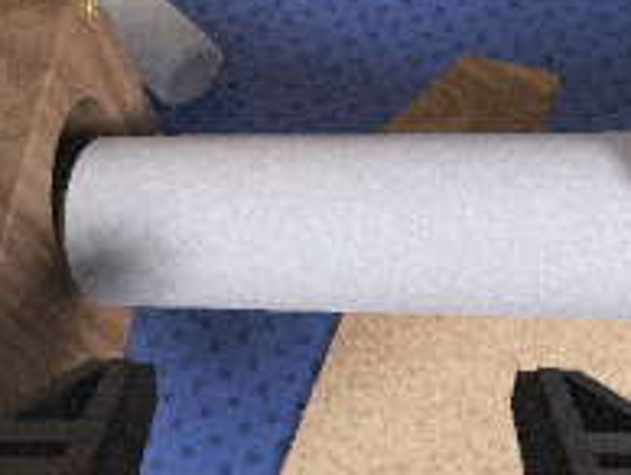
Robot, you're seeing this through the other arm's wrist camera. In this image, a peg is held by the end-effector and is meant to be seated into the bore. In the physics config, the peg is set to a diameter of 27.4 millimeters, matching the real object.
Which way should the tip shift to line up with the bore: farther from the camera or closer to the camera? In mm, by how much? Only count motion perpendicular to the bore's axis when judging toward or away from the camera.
closer, 1 mm
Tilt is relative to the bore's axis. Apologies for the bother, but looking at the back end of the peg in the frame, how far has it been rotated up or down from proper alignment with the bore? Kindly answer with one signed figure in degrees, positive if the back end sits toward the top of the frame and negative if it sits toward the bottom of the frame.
+3°
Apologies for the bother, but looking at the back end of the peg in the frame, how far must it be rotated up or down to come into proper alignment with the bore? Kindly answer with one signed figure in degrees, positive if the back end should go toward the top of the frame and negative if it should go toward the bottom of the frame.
-3°
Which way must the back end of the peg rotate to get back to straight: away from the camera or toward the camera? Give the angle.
Away from the camera, 6°
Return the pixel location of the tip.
[95, 220]
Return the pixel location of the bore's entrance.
[87, 183]
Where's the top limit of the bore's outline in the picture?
[92, 98]
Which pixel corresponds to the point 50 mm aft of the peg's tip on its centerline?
[398, 223]
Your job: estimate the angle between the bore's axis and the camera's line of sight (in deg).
69°
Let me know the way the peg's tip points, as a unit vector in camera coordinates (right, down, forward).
[-0.98, 0.00, 0.18]
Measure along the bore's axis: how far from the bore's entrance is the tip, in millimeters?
2 mm
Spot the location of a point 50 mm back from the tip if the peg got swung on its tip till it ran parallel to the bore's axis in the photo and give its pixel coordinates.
[400, 238]
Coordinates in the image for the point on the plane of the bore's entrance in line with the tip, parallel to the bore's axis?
[86, 219]
